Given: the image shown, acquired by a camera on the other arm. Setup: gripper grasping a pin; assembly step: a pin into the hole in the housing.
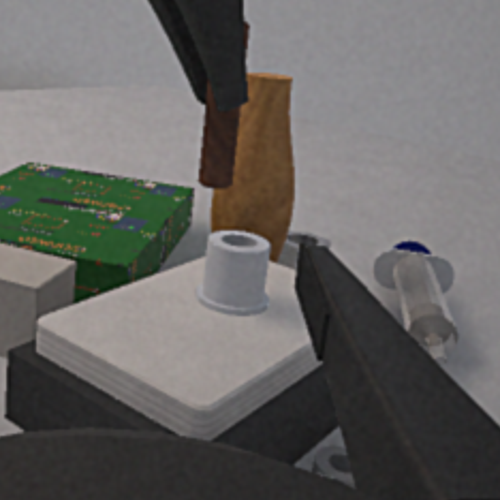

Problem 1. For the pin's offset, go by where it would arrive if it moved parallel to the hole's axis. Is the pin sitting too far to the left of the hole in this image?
Yes
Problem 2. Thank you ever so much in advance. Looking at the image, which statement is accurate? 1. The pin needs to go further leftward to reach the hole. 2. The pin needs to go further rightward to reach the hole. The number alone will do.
2
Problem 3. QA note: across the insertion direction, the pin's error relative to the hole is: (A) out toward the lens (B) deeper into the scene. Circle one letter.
A
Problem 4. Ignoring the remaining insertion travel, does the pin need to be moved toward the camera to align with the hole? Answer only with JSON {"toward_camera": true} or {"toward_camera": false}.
{"toward_camera": false}
